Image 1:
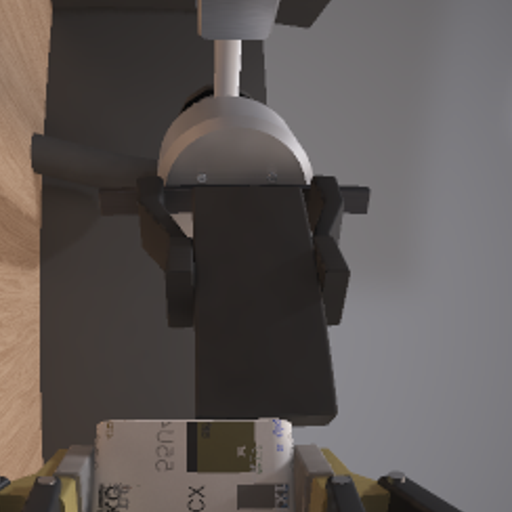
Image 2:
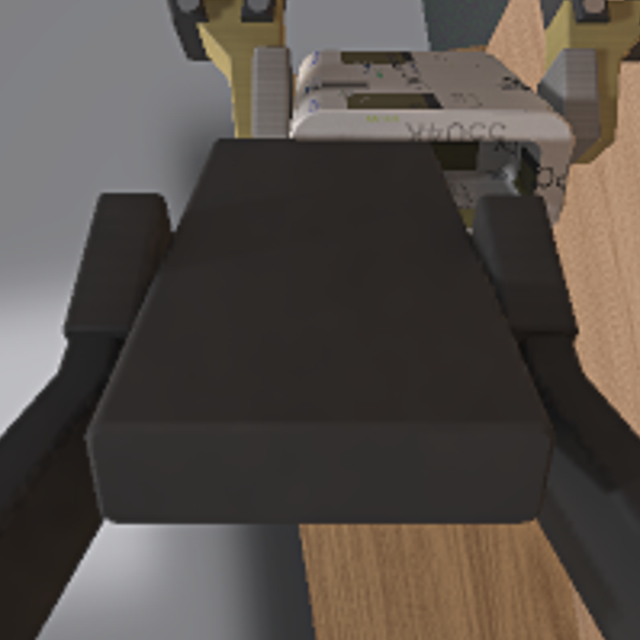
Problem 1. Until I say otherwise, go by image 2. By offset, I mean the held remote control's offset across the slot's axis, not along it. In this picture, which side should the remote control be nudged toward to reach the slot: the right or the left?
It should be nudged toward the right.
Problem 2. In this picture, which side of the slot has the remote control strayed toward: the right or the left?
It has strayed toward the left.
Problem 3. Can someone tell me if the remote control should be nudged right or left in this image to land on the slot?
It should be nudged right.
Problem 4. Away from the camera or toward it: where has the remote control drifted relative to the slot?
Toward it
